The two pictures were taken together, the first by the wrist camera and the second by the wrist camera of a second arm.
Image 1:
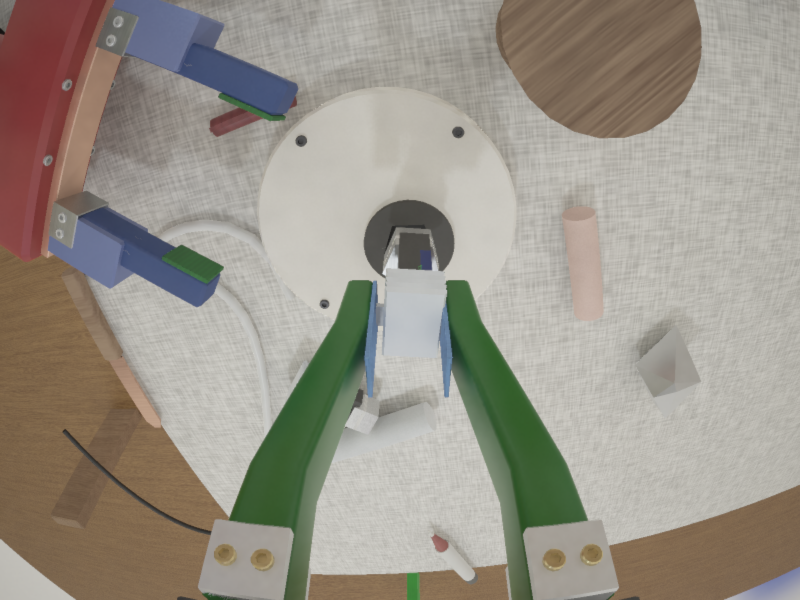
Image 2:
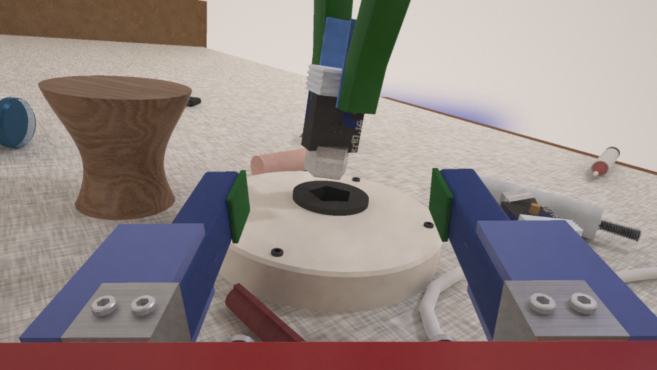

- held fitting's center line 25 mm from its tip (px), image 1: (412, 278)
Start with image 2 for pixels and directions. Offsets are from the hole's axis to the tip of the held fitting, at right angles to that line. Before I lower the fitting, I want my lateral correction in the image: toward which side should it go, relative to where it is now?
The right.
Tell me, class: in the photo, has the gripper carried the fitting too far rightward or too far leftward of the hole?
It has carried it too far leftward.
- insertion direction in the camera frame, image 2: [-0.11, 0.93, 0.35]
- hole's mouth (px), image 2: (331, 193)
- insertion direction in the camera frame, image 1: [0.01, -0.53, 0.85]
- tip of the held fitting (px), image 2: (325, 172)
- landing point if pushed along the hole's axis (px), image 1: (411, 236)
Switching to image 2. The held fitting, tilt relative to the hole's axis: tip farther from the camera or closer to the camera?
closer
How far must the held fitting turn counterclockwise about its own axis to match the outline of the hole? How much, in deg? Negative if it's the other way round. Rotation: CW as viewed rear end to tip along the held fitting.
6
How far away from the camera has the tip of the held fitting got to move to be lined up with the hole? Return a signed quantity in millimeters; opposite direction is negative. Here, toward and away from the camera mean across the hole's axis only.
1.2
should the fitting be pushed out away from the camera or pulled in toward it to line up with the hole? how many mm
pushed out away from the camera, 1.2 mm
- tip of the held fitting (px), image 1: (411, 247)
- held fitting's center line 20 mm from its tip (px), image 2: (331, 137)
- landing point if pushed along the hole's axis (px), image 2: (322, 193)
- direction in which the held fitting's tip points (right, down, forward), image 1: [0.00, -0.59, 0.81]
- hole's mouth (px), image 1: (409, 245)
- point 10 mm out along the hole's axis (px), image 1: (408, 254)
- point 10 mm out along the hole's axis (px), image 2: (333, 177)
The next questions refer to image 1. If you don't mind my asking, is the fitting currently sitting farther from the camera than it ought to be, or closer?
closer
